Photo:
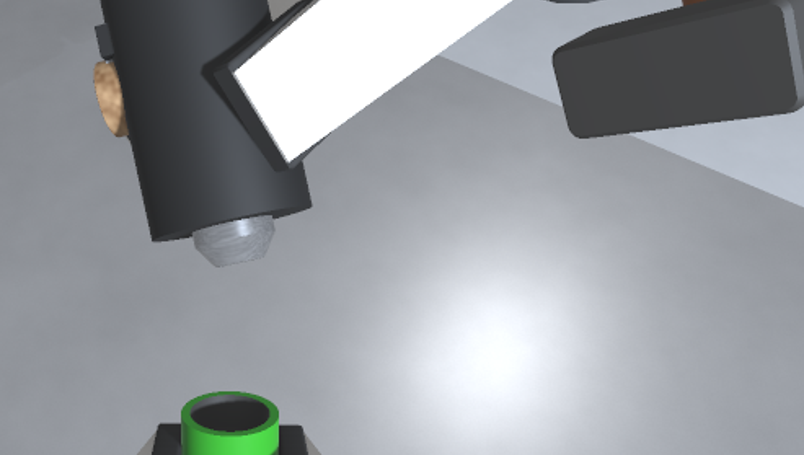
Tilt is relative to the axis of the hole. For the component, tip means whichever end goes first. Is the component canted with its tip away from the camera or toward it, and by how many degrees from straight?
Tip toward the camera, 17°
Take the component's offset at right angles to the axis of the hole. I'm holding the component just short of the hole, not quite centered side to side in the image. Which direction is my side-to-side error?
Rightward.
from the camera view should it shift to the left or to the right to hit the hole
to the left
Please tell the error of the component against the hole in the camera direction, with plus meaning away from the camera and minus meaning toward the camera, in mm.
+3 mm
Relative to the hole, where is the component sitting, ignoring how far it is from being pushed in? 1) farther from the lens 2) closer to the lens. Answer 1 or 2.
1
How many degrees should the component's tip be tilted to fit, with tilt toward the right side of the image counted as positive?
-13°
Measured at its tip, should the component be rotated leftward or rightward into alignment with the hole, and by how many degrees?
Leftward, 13°
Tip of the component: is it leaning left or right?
Right.
